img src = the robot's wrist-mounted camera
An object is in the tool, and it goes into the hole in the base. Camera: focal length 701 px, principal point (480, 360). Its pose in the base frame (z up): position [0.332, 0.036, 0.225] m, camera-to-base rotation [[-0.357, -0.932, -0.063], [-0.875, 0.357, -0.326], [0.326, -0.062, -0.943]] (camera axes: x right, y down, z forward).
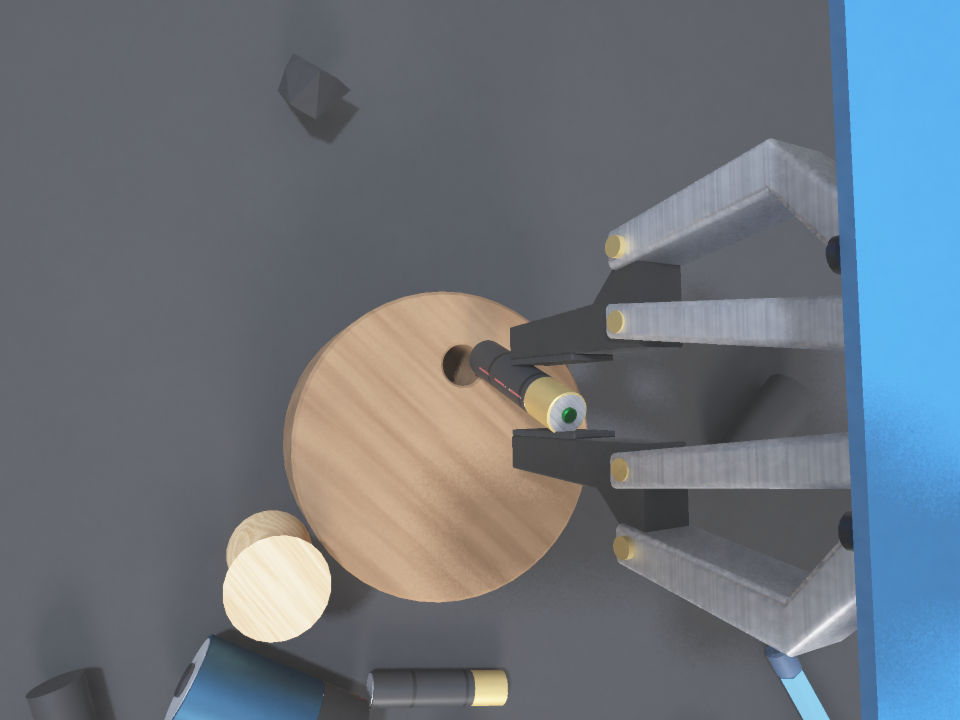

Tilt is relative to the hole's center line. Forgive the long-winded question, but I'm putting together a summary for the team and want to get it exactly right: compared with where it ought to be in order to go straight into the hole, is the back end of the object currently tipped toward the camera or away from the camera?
Away
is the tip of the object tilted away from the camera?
no
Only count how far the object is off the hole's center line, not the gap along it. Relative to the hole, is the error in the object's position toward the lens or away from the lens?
Away from the lens
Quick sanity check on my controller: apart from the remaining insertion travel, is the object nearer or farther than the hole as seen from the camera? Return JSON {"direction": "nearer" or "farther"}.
{"direction": "farther"}
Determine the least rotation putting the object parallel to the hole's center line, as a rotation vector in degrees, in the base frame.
[1, 22, 0]
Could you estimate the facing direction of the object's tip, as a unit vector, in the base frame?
[0.37, -0.02, -0.93]
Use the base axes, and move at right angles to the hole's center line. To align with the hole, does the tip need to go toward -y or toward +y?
+y
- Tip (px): (485, 357)
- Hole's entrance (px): (463, 364)
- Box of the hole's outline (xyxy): [443, 344, 483, 385]
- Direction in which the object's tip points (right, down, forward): [-0.42, -0.29, 0.86]
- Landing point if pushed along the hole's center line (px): (480, 358)
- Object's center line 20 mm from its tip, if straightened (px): (511, 352)
